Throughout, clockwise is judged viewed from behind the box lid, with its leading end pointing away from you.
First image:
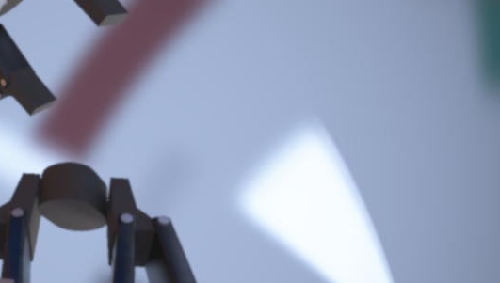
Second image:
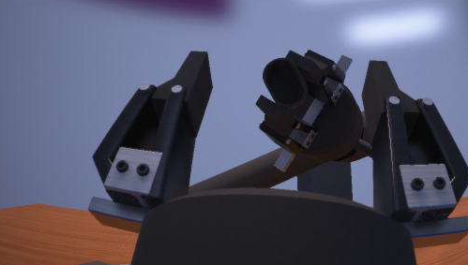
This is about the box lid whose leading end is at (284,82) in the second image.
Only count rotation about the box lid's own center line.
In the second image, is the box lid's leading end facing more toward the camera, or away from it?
toward
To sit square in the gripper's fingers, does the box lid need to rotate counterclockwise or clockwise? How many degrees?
28.3 degrees clockwise
